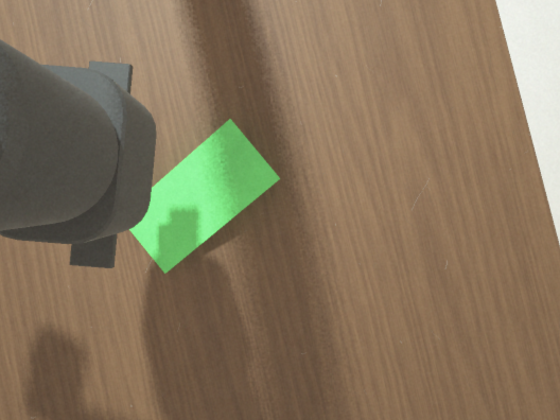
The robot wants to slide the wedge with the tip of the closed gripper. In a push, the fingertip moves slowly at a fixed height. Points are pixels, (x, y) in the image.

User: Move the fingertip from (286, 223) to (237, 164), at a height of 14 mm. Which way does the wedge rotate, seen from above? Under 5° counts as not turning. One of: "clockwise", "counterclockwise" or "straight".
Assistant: counterclockwise
